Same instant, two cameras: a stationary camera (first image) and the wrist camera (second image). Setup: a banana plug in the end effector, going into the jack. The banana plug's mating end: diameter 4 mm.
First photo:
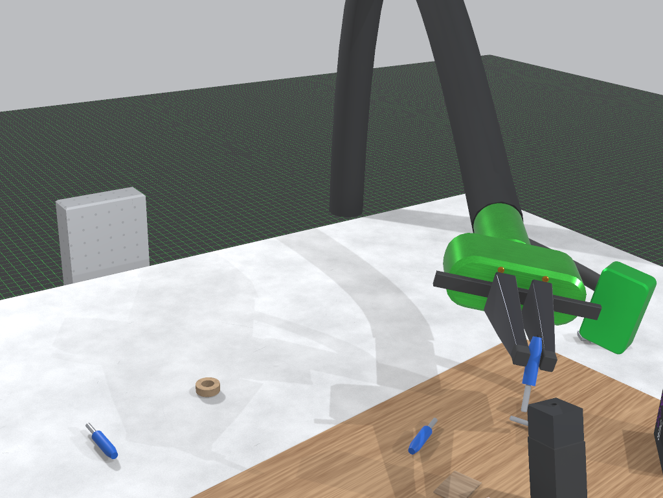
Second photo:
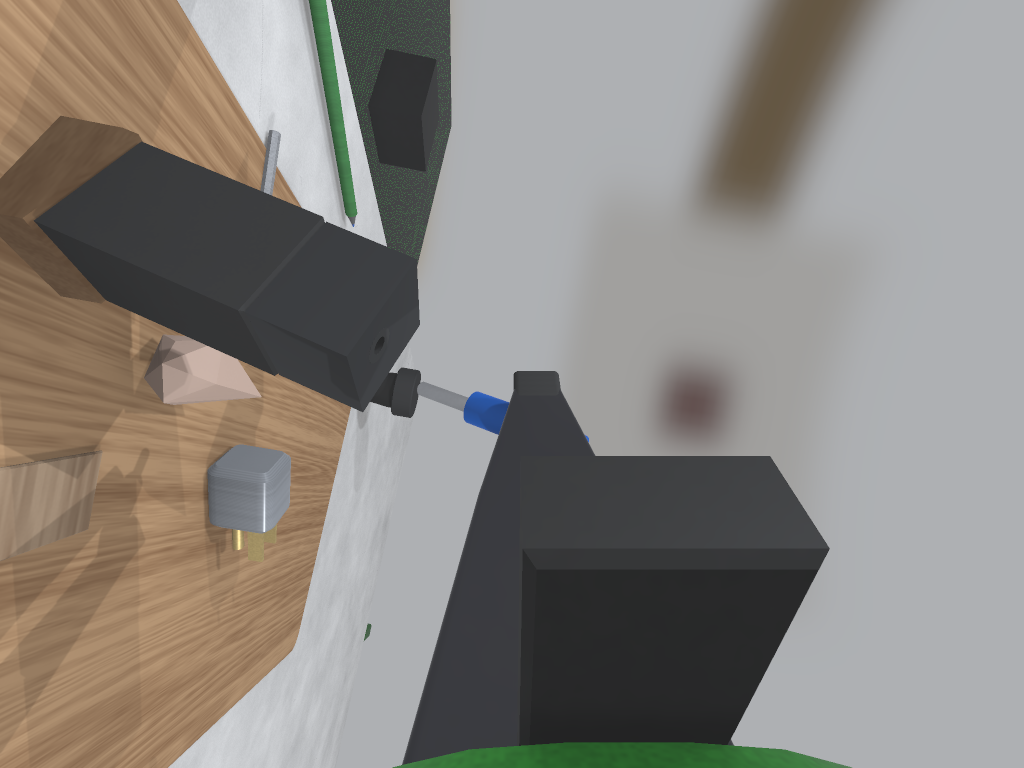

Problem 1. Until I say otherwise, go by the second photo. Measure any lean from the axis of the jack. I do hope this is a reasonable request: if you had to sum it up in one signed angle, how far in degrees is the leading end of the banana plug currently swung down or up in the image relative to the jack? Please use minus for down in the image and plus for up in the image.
-3.3°
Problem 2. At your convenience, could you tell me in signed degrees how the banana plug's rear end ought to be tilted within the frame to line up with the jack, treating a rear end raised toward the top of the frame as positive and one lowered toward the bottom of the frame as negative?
-3.3°
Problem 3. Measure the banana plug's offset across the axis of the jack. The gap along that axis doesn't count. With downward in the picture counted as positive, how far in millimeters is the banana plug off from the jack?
+5 mm
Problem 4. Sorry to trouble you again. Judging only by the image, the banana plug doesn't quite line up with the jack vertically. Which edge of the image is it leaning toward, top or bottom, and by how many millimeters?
Bottom, 5 mm
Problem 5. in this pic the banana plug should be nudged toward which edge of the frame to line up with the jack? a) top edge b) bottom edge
a
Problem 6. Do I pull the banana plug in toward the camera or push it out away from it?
Pull it in toward the camera, 32 mm.
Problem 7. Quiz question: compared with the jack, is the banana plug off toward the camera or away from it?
Away from it
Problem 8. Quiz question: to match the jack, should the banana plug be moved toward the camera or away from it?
Toward it
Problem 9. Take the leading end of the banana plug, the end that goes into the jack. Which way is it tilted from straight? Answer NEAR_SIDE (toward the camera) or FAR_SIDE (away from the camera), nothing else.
FAR_SIDE
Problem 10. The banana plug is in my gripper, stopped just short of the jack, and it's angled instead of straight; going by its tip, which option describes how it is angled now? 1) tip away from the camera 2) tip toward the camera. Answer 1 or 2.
1
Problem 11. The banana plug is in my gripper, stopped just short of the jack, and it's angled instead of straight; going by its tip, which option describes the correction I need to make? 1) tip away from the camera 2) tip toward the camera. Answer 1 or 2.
2
